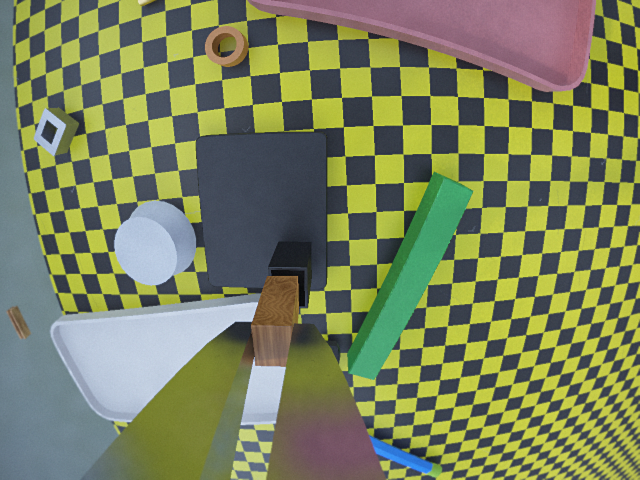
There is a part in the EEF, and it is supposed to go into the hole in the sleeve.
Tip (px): (283,293)
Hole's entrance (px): (288,288)
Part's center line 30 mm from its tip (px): (275,331)
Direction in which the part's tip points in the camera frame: [-0.01, -0.30, 0.95]
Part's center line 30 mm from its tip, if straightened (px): (272,333)
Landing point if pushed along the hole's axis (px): (284,288)
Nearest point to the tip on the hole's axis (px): (287,293)
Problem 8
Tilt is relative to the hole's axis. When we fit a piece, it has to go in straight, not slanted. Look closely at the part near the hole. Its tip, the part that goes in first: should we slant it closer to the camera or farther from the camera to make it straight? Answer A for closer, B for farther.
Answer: A
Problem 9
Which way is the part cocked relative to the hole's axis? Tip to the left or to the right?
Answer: Left
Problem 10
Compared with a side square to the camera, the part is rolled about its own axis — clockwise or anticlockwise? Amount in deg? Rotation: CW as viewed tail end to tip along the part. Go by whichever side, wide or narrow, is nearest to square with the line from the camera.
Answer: Anticlockwise, 13 degrees
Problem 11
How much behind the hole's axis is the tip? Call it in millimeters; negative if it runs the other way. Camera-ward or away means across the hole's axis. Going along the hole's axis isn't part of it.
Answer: 1
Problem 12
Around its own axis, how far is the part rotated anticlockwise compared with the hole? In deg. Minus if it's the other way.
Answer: 0
